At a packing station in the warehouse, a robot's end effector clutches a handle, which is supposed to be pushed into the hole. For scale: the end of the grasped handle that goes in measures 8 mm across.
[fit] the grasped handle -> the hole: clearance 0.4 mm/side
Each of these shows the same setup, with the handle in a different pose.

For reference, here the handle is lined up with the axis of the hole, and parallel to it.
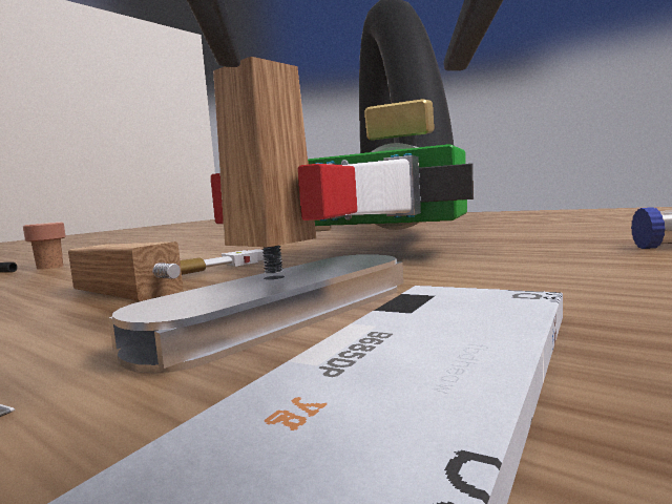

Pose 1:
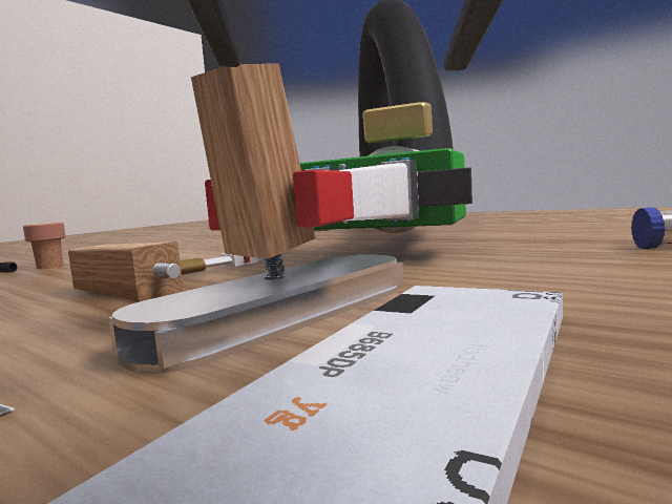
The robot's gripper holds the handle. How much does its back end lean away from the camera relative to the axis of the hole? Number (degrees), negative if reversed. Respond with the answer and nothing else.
-8
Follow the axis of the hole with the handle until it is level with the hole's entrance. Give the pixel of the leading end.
(276, 276)
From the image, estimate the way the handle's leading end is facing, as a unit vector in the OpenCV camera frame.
[0.15, 0.95, 0.28]

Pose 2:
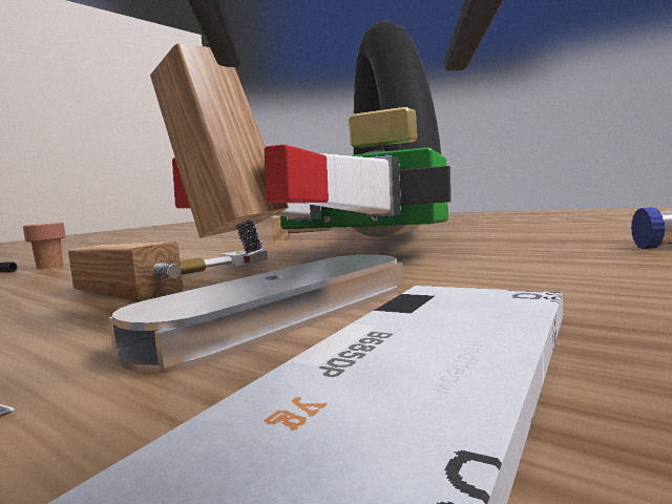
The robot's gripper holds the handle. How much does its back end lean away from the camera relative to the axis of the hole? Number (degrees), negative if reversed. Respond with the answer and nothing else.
11
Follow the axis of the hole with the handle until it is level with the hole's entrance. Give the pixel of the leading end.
(257, 281)
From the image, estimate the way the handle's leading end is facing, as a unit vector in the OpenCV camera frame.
[0.33, 0.94, -0.01]
